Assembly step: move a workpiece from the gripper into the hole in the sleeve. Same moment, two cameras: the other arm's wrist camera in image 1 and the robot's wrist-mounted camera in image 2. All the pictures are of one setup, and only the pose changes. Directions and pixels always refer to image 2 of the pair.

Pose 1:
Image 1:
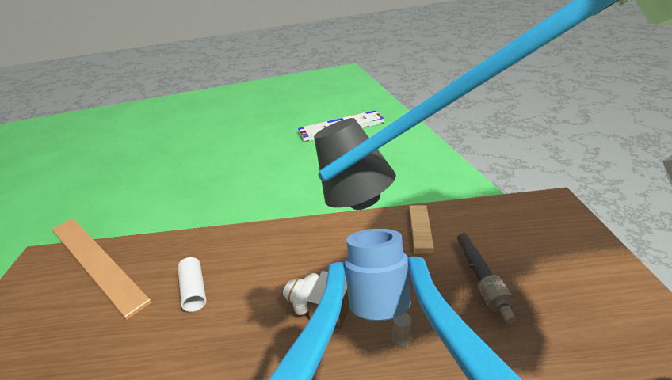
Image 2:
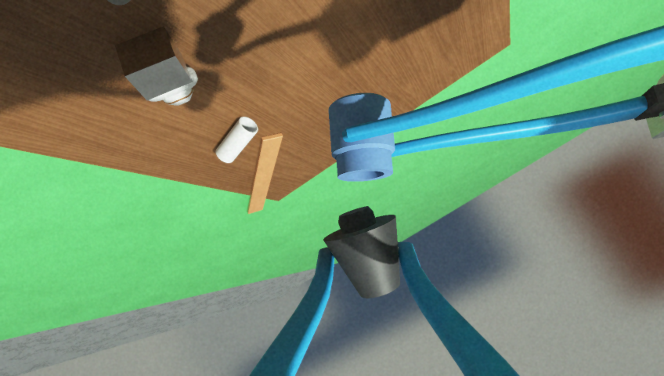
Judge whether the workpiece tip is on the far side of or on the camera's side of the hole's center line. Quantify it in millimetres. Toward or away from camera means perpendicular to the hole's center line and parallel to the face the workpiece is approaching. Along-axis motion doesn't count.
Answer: Far side, 3.0 mm
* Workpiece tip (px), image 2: (353, 211)
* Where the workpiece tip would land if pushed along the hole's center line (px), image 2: (351, 178)

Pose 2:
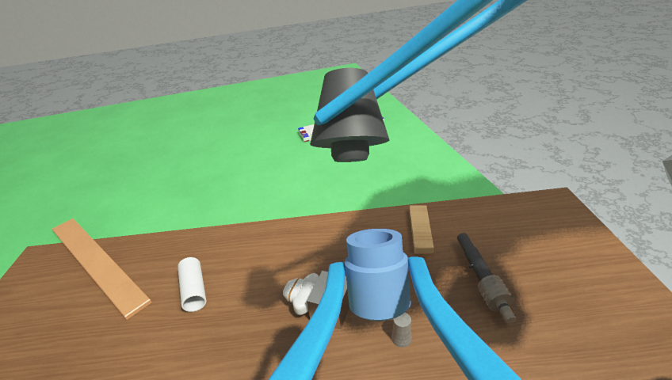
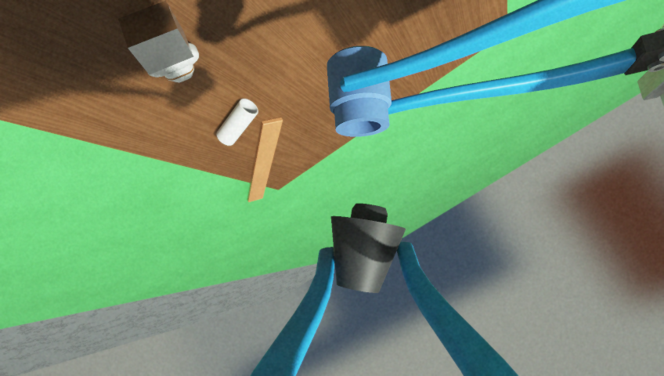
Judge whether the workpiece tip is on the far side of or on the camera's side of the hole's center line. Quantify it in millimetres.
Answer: Far side, 5.5 mm
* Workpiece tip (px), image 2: (370, 206)
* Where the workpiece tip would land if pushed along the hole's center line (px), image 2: (364, 132)

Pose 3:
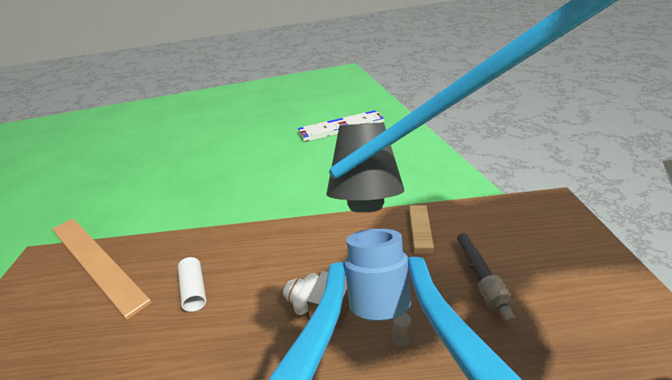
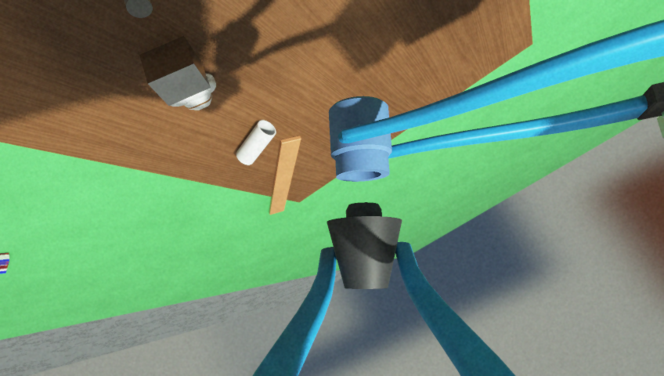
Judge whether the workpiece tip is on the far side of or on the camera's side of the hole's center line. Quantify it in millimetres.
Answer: Far side, 2.0 mm
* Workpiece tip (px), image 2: (363, 205)
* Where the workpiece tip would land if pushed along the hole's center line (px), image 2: (361, 177)

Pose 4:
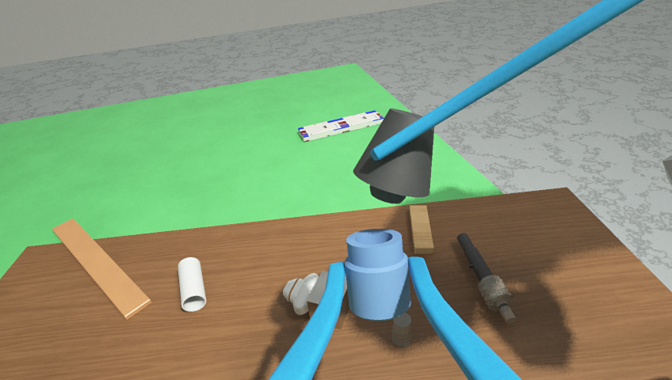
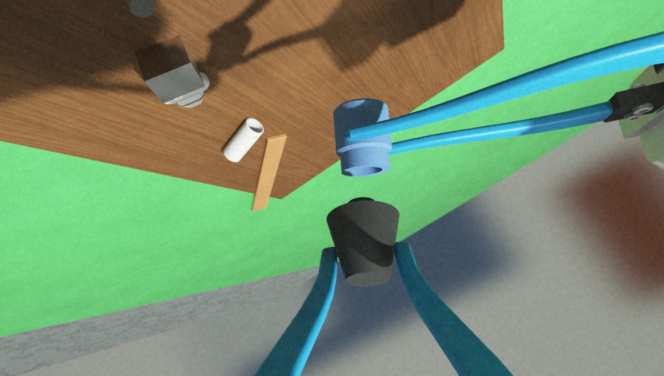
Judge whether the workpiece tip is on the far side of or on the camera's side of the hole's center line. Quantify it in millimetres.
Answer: Camera's side, 4.8 mm
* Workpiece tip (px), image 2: (361, 204)
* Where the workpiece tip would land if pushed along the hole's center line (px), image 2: (358, 168)

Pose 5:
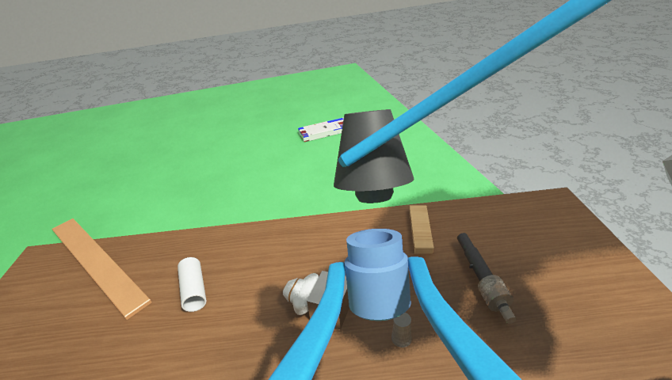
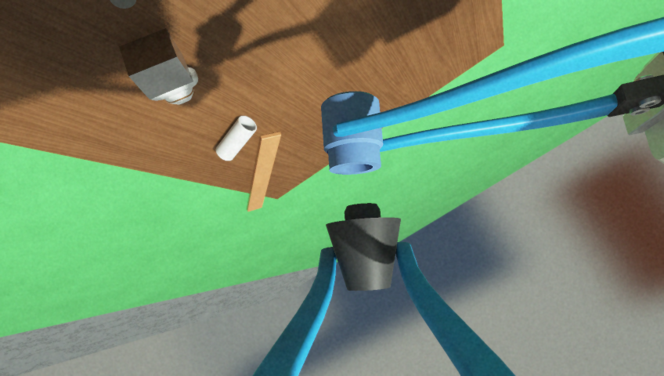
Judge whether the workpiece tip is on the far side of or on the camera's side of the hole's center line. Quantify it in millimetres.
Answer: Camera's side, 1.8 mm
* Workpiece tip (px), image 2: (361, 205)
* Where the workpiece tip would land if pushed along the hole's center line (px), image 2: (358, 167)

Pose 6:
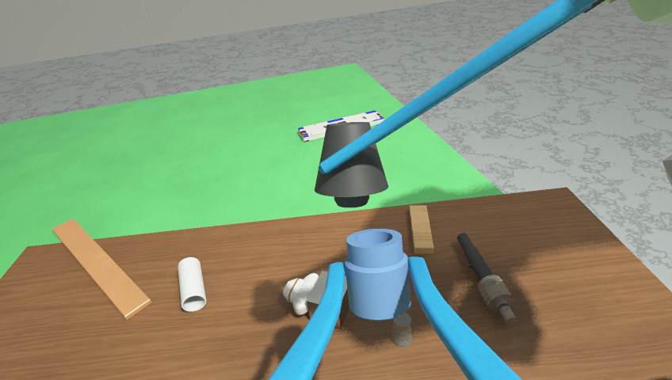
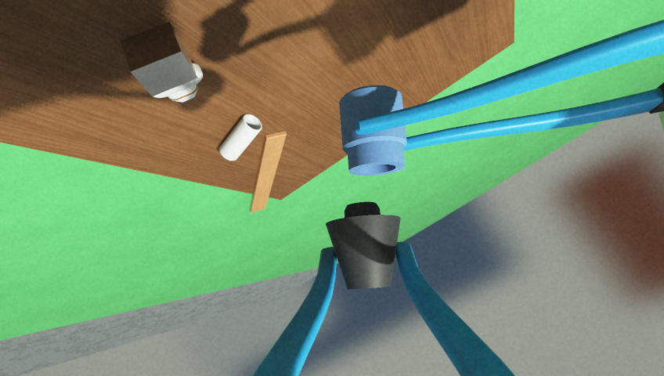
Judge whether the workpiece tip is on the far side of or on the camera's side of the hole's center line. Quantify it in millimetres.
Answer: Far side, 8.4 mm
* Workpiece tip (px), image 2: (361, 204)
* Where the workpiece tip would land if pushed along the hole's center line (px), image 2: (359, 176)
